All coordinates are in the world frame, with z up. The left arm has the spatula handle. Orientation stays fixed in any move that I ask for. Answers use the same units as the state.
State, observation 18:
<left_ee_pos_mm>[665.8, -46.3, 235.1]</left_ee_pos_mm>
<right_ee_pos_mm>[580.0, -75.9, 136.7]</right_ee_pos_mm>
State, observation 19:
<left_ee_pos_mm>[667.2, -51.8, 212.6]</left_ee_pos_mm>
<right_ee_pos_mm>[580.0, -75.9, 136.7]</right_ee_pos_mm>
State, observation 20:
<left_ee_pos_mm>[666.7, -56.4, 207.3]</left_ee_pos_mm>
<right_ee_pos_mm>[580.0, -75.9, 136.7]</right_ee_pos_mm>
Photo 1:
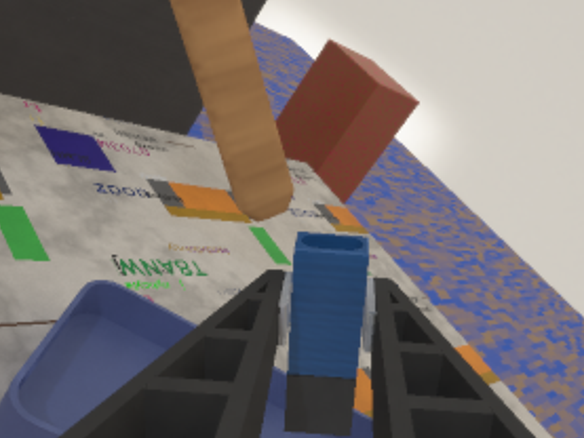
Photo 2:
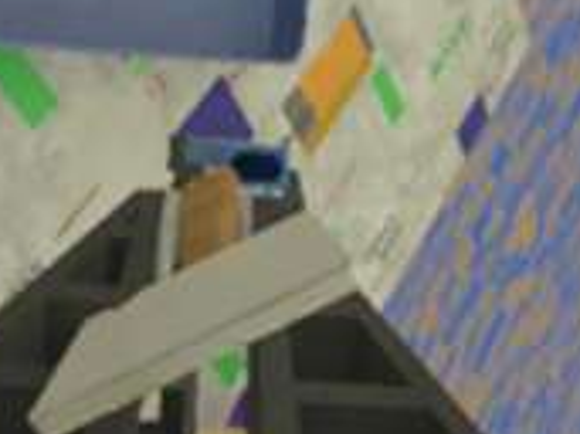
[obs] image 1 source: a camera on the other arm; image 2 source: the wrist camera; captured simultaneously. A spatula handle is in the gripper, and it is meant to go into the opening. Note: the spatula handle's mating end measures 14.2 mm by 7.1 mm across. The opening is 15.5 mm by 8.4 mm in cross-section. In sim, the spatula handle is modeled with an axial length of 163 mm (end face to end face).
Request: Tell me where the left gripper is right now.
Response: [666.7, -56.4, 207.3]
